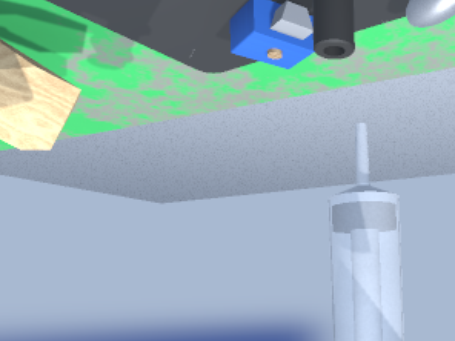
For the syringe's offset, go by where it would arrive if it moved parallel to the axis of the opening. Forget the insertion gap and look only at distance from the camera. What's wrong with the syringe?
Too far from the camera.
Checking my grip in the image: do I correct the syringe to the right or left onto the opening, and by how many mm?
Left, 6.1 mm
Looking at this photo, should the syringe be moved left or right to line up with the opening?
It should be moved left.
